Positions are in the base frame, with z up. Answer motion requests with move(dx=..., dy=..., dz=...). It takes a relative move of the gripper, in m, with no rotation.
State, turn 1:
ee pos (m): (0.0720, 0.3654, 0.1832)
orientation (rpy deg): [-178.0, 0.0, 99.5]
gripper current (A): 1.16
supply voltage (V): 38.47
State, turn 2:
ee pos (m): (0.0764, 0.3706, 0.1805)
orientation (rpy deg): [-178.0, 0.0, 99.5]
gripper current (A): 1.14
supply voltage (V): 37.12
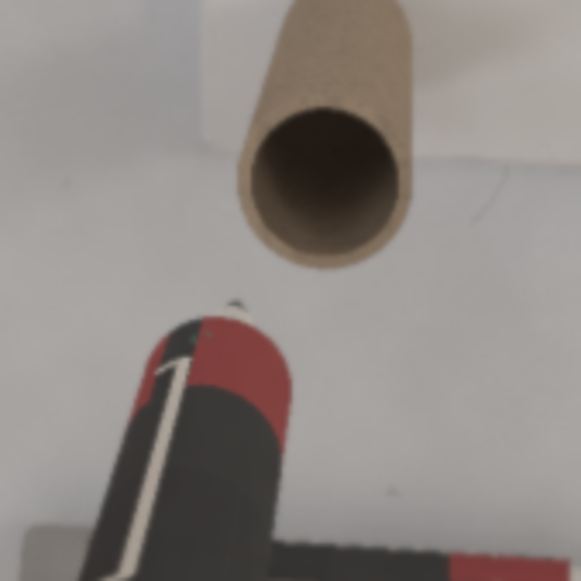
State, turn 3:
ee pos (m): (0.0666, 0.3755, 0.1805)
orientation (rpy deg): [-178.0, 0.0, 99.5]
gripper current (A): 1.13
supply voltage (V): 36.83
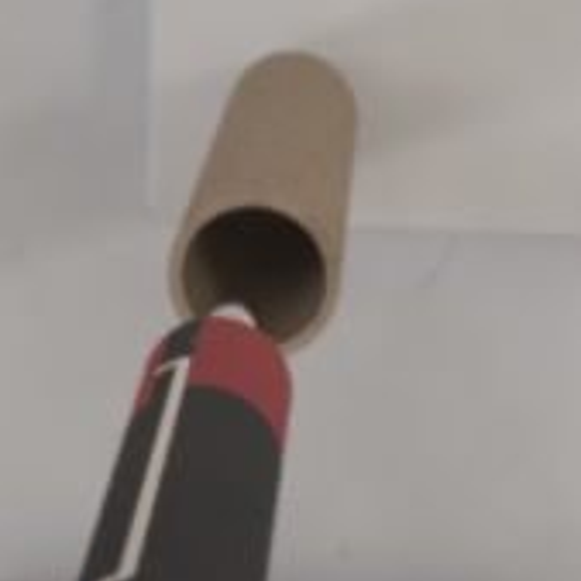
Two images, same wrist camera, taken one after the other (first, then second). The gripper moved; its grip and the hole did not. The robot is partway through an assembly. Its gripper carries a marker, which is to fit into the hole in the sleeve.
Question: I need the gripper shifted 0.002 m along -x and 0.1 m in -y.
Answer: move(dx=-0.0020, dy=-0.1000, dz=0.0000)
